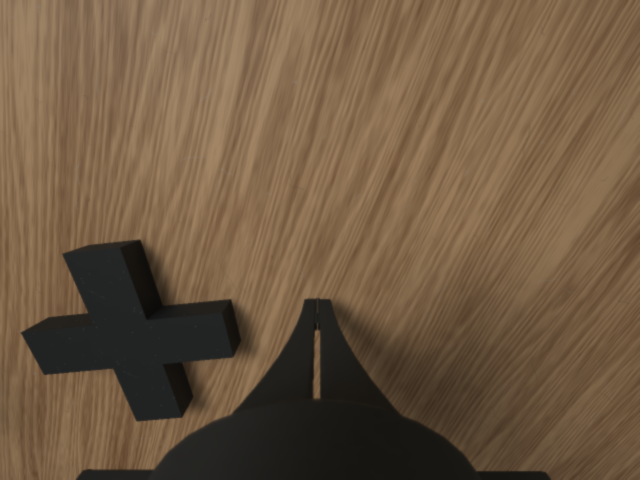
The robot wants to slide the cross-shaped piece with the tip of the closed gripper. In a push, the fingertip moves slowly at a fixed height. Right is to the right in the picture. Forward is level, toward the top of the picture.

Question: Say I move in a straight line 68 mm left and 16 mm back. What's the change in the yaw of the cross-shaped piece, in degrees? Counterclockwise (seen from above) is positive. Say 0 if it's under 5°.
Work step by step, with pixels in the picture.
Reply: The push goes from [317, 301] to [198, 326].
In the picture, it goes mostly left.
The center of mass is at [138, 336]. Projected to the push's height, it's at [134, 340].
The push's line passes through the center of mass.
Pushing left, through the center of mass, slides it with almost no turn.
Answer: 0
